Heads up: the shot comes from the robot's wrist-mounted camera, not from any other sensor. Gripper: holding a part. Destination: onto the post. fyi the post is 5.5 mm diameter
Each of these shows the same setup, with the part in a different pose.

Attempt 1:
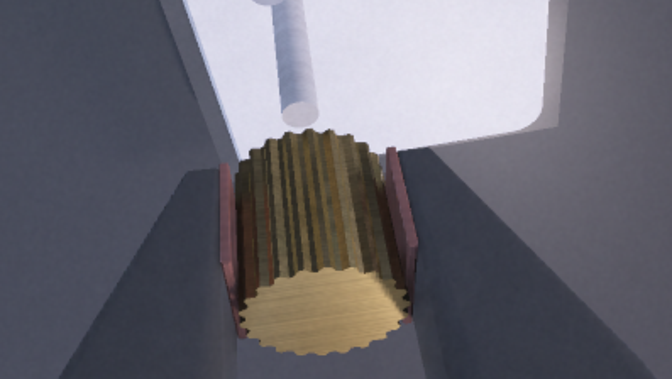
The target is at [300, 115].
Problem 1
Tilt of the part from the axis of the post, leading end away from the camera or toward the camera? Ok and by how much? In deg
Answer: 0 degrees
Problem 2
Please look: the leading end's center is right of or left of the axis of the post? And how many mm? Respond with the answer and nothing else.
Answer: 0 mm
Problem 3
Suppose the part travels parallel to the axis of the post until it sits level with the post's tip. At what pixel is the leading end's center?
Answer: [300, 115]
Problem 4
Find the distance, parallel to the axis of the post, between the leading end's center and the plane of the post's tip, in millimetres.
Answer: 12 mm

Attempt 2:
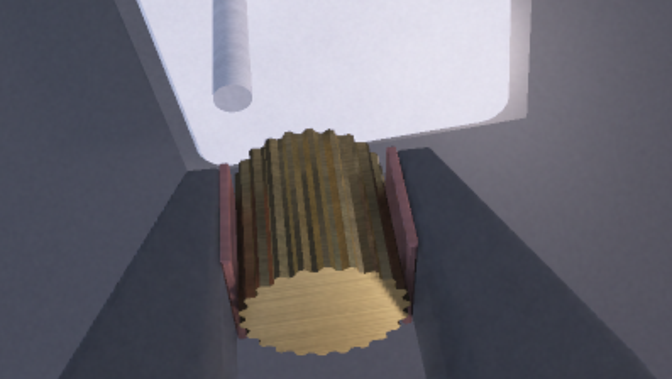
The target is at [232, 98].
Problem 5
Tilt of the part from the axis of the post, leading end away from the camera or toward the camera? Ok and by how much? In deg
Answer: 0 degrees
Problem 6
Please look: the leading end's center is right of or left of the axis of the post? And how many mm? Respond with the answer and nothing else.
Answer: Right, 9 mm
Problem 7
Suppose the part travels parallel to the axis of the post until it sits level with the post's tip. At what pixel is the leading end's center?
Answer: [301, 123]
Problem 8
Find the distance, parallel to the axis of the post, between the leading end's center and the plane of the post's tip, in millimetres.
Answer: 10 mm

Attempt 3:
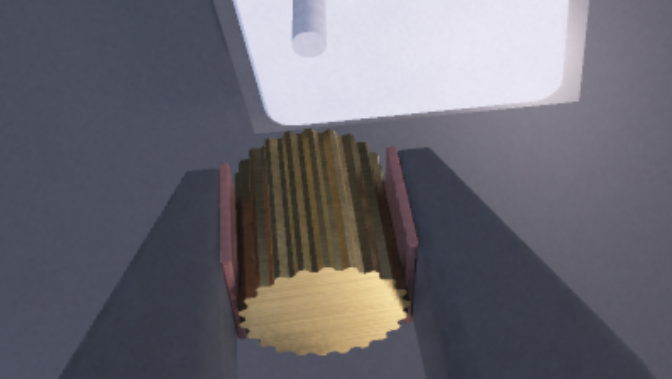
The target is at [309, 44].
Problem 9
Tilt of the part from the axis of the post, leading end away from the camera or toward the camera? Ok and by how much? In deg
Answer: 0 degrees
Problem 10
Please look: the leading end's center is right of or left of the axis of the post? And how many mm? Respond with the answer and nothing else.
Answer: 0 mm
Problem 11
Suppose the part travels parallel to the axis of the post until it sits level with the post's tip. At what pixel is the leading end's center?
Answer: [308, 51]
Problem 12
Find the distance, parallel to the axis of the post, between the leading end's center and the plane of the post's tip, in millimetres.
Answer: 25 mm

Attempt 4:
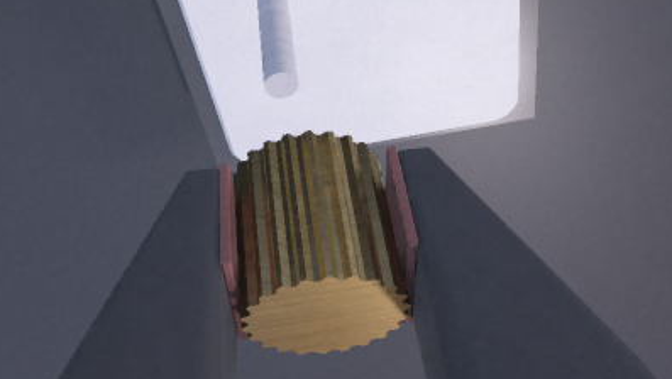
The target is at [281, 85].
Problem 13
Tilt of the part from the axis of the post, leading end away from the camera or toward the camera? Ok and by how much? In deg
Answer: Toward, 6 degrees
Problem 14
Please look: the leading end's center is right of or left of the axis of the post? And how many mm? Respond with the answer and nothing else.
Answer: Right, 2 mm
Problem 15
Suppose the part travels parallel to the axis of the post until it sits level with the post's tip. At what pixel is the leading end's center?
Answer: [292, 70]
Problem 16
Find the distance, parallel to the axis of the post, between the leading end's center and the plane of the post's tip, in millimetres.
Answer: 21 mm

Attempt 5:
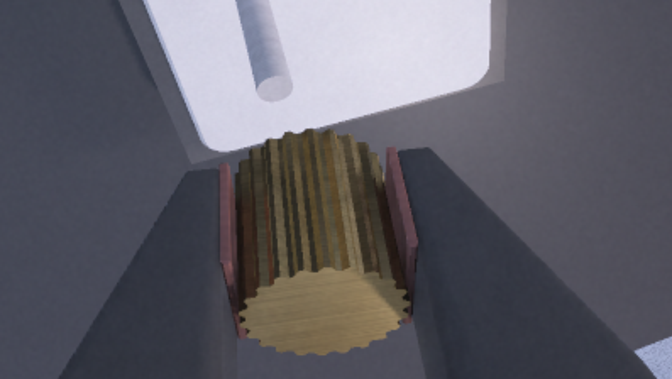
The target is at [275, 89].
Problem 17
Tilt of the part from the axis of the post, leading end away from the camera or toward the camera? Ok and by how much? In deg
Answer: Away, 3 degrees
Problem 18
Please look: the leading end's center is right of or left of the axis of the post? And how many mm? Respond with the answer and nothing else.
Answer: Right, 1 mm
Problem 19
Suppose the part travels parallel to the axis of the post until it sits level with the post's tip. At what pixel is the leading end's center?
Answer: [284, 91]
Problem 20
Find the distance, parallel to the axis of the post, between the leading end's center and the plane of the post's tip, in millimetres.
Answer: 16 mm
